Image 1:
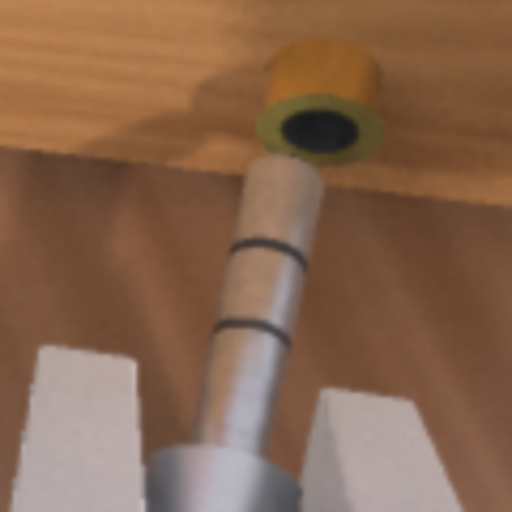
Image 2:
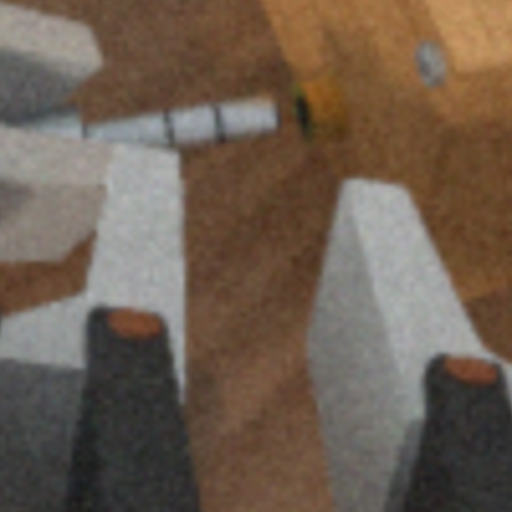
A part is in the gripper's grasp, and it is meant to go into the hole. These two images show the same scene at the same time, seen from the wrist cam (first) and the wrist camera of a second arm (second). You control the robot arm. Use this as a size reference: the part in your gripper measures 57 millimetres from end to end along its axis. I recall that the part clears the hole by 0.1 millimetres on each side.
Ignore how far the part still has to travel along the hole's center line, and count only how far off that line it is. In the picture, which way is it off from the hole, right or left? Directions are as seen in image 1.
left

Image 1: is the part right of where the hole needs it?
no

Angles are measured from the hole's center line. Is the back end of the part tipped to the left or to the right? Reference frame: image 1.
left

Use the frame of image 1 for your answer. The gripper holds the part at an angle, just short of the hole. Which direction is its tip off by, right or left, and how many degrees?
Right, 6 degrees

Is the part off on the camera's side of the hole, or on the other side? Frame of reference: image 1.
the other side

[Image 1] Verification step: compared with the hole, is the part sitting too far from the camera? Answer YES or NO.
YES

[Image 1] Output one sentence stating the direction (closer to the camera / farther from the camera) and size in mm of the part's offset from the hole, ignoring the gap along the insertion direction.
The part is 1.2 mm farther from the camera.
